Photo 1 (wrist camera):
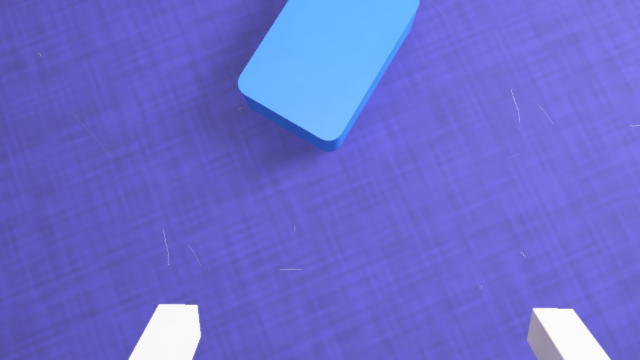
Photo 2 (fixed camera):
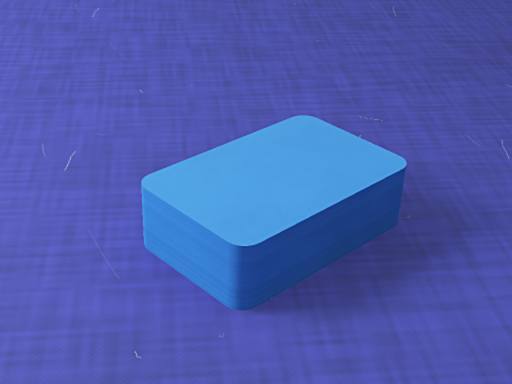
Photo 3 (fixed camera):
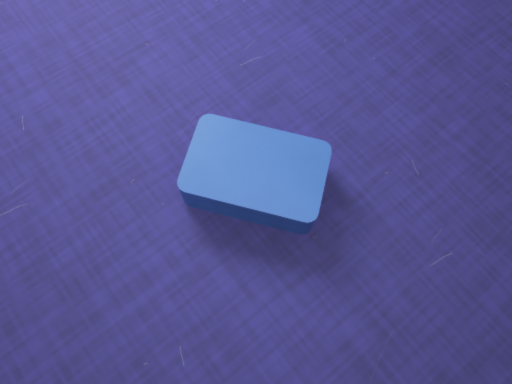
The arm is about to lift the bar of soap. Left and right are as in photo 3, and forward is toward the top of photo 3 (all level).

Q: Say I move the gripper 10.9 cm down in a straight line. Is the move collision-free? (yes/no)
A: no
